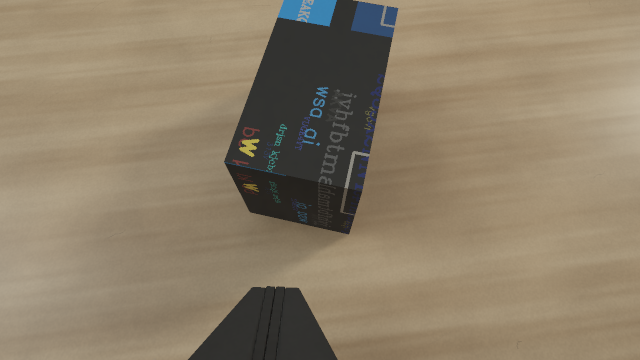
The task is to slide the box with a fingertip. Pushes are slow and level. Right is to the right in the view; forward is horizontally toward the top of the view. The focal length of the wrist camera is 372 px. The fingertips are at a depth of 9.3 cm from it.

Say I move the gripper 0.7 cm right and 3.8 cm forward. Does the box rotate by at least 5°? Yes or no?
No
